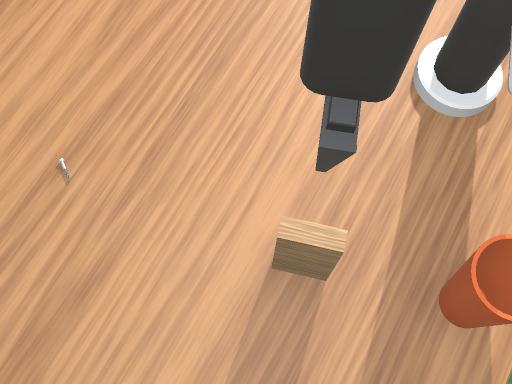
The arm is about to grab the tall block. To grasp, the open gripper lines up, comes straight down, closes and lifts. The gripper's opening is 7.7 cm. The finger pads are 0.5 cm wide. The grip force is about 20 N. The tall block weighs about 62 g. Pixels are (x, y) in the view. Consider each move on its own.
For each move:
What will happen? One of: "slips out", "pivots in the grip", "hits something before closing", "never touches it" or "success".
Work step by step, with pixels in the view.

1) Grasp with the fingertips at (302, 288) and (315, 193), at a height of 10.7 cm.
Way in: clear.
Between the pads: nothing. They close 0.2 cm short of it.
Answer: never touches it

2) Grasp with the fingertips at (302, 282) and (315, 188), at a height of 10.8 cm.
Way in: clear.
Between the pads: nothing. They close 0.3 cm short of it.
Answer: never touches it

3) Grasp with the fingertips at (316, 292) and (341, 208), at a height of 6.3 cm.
Way in: clear.
The fingers overlap it by 4.2 cm from their tips.
Width at the pads: 1.9 cm
Once gripped, the pads press on it head-on.
Weight: about 62 g
Center of mass: (306, 251), 1.8 cm horizontally from the middle of where it's gripped
The pads can hold that.
Answer: success

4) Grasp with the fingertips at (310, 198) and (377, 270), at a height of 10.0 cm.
Way in: clear.
The fingers overlap it by 0.5 cm from their tips.
They meet a corner or a slope.
That's too steep for friction to hold.
Answer: slips out

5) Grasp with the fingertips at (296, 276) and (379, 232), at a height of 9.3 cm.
Way in: clear.
The fingers overlap it by 1.2 cm from their tips.
They meet a corner or a slope.
That's too steep for friction to hold.
Answer: slips out
